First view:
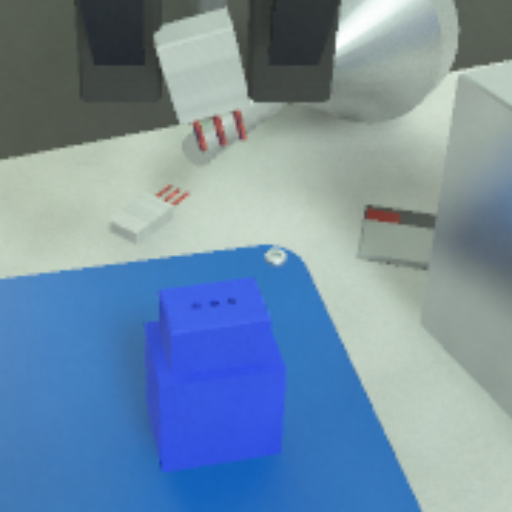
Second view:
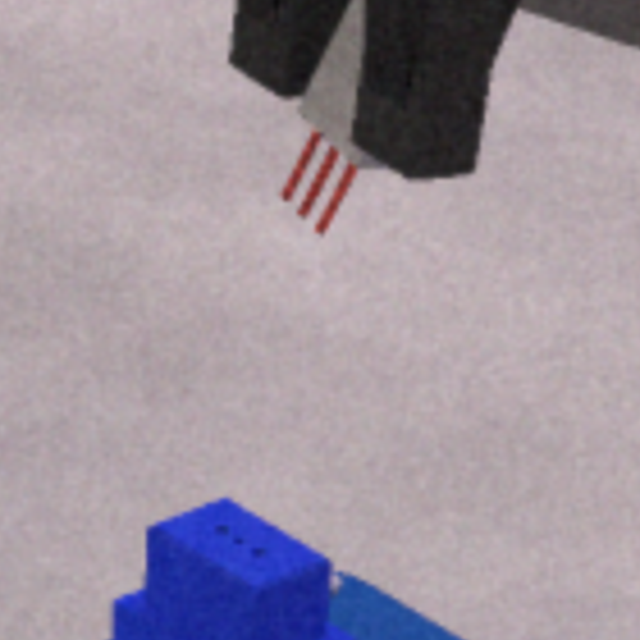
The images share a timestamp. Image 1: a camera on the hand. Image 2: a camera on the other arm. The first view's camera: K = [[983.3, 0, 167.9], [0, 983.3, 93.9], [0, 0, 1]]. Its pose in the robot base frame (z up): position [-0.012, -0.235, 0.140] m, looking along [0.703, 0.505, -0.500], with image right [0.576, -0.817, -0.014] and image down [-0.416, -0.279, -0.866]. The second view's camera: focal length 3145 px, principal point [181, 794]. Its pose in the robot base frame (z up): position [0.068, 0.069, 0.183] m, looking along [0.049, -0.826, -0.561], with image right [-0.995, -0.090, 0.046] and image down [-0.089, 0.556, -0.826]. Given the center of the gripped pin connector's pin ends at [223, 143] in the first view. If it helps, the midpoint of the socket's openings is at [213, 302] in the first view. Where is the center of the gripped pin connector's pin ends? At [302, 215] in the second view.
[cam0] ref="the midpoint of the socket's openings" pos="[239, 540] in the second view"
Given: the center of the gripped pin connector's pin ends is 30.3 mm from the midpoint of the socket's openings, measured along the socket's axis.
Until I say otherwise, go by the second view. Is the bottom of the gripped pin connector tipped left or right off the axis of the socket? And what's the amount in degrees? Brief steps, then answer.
Bottom at [302, 215]
10 mm back along its center line: [353, 114]
If it were straight, that would be at [310, 103]
The difference has a component of 44.5 px right
At about 11.99 px/mm, that's 44.5 / 11.99 = 3.7 mm
Its tail end leans asin(3.7 / 10) = 22° that way, so its bottom points left
=> Left, 22 degrees
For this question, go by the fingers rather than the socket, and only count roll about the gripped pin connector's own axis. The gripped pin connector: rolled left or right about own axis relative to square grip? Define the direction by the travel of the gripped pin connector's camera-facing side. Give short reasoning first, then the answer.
Across its bottom, its midline runs from [281, 195] to [322, 235]
Square in the fingers, that would run from [286, 195] to [317, 234]
So it's rolled about 10° right
=> Right
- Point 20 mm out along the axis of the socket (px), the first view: [215, 189]
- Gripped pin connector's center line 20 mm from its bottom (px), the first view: [192, 32]
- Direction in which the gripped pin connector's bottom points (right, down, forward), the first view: [0.21, 0.64, 0.74]
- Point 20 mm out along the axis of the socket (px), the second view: [252, 338]
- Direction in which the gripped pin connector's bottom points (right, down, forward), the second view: [-0.41, 0.75, 0.52]
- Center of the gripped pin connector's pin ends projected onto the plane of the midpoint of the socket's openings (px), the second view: [279, 526]
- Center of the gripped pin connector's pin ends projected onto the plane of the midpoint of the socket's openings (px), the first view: [220, 325]
